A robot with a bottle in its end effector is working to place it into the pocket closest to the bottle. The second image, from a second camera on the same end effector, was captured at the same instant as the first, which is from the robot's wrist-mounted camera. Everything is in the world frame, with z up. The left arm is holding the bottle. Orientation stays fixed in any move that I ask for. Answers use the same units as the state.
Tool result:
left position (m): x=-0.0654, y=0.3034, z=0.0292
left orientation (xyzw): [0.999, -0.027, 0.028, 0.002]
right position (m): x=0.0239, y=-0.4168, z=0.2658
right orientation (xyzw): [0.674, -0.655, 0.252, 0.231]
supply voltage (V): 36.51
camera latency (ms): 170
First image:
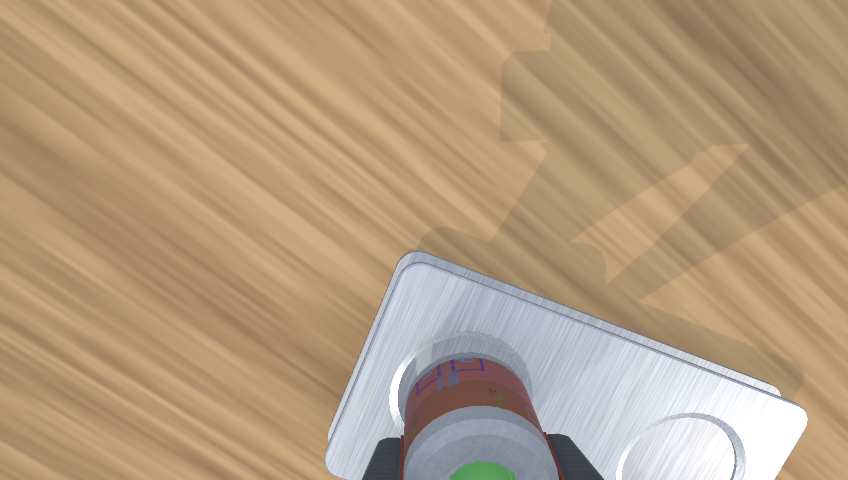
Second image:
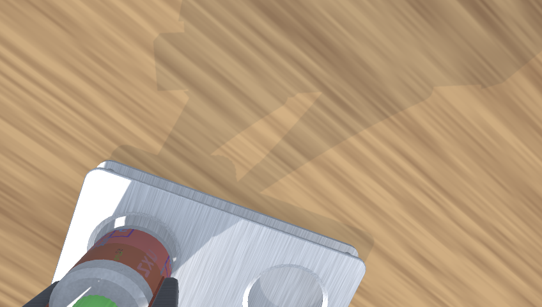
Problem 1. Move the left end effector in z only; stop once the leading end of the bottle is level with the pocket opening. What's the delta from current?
x=0.0000, y=0.0000, z=-0.0024
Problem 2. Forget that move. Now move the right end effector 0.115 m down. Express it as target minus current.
x=0.0000, y=0.0000, z=-0.1150
